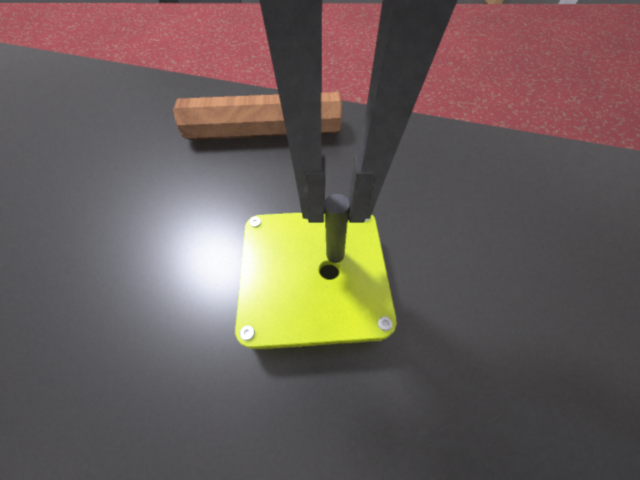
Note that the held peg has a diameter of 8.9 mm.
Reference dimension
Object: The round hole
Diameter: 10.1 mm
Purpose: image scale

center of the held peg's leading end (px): (335, 254)
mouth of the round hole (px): (329, 269)
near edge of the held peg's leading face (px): (334, 263)
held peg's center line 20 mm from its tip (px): (336, 232)
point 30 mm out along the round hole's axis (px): (332, 236)
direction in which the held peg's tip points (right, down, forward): [0.04, 0.51, 0.86]
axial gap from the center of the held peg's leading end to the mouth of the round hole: 0.3 mm
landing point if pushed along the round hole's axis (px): (335, 255)
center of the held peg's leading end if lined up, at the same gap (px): (329, 269)
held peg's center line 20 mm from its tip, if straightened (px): (337, 232)

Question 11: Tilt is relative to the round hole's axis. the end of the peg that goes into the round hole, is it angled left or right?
right

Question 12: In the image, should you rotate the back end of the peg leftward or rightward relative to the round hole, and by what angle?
Rightward, 2.1°

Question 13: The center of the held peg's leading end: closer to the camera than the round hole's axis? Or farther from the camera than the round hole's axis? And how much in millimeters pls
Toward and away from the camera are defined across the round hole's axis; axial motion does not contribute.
8.0 mm farther

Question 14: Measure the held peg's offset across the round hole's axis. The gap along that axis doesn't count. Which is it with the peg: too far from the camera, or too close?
Too far from the camera, 8.0 mm.
